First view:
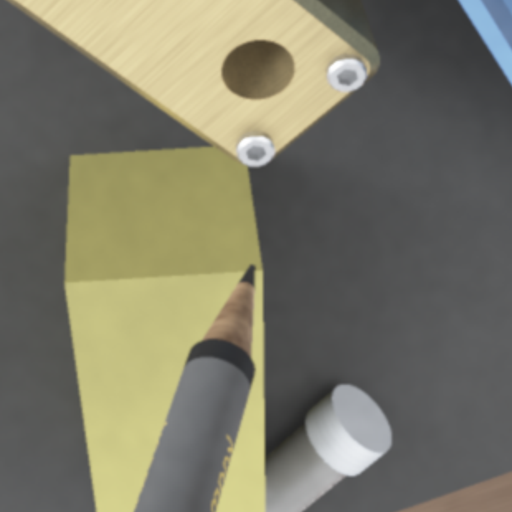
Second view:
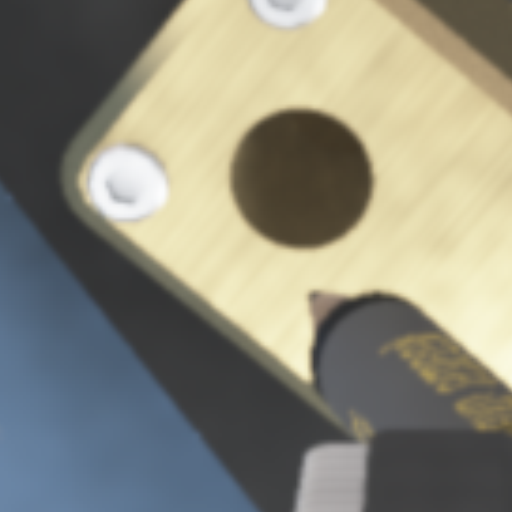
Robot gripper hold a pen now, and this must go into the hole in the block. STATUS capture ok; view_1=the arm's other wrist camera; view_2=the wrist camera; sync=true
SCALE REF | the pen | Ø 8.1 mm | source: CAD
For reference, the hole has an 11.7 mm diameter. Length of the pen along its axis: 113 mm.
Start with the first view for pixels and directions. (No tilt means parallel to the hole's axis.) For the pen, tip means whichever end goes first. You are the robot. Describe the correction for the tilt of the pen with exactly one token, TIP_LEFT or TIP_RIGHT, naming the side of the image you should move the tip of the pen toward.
TIP_LEFT
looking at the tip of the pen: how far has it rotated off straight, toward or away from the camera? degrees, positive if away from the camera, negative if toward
+4°
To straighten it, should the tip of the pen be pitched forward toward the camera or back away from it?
The tip should be pitched forward toward the camera.
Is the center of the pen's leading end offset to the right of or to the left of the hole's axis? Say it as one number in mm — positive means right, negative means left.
-5.0
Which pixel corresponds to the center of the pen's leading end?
(252, 266)
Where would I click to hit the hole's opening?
(258, 70)
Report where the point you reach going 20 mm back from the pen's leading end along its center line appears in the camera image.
(214, 385)
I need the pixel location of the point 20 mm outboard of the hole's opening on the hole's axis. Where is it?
(272, 151)
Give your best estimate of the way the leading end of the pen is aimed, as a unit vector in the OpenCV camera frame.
[0.29, -0.53, 0.80]
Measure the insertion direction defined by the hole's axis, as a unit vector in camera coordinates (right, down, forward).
[-0.03, -0.56, 0.83]
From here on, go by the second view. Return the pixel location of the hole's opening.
(301, 179)
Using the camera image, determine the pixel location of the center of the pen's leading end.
(313, 296)
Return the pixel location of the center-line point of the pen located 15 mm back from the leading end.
(367, 350)
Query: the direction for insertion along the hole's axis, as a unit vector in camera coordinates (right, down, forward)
[0.00, -0.27, 0.96]
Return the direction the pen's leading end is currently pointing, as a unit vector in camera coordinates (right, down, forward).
[-0.31, -0.26, 0.92]
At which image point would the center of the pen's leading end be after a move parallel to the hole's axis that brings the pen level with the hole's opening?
(364, 175)
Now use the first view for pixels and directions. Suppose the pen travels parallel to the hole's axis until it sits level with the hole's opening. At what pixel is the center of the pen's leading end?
(226, 71)
